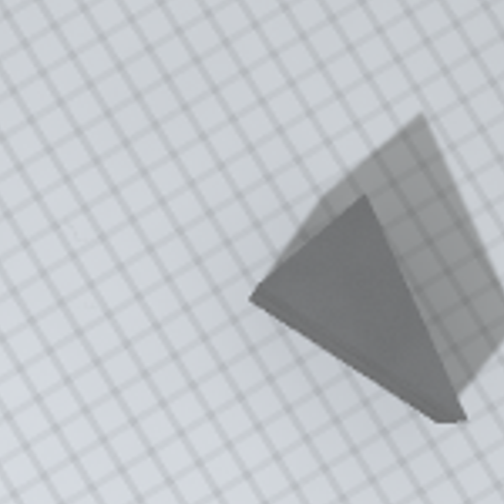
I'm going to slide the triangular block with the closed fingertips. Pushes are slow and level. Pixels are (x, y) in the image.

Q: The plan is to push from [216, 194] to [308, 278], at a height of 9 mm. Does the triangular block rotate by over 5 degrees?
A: No.
